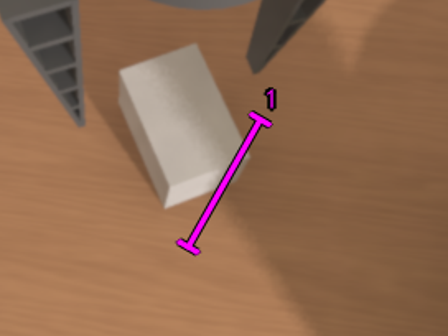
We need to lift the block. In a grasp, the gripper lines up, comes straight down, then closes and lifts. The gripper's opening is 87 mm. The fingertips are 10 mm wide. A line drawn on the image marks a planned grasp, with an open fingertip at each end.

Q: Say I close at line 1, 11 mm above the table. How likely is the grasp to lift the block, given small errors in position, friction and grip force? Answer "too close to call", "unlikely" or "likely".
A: unlikely
